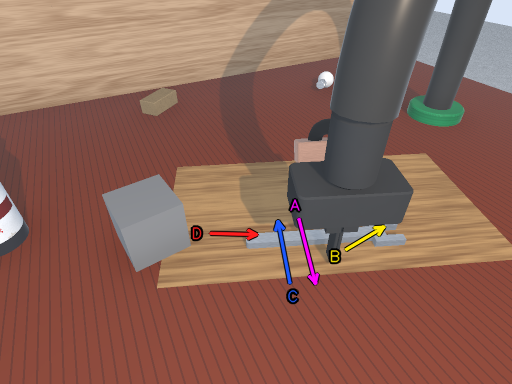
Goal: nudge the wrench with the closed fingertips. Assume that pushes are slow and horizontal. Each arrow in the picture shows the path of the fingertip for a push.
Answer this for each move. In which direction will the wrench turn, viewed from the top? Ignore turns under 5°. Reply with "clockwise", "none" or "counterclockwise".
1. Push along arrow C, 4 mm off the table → clockwise
